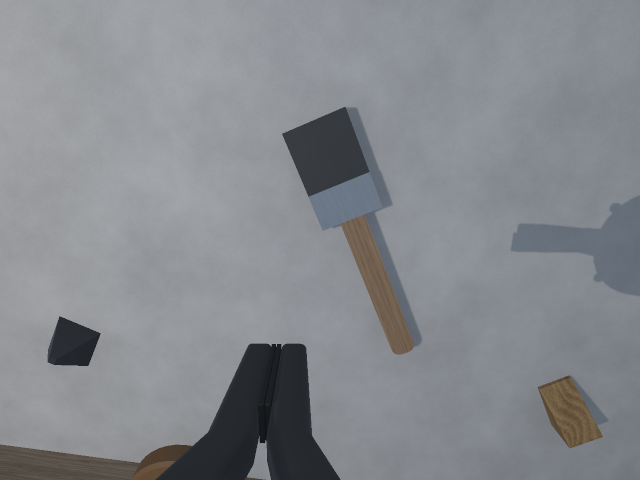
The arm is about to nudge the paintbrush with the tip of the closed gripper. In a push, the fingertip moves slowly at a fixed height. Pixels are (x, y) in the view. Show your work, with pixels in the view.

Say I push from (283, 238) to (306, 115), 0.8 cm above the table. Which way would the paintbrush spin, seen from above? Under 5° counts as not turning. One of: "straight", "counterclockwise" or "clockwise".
Center of mass: (353, 221)
Looking along the push, its line passes 4.7 cm left of the center of mass.
Pushing on the left turns it clockwise.
Answer: clockwise
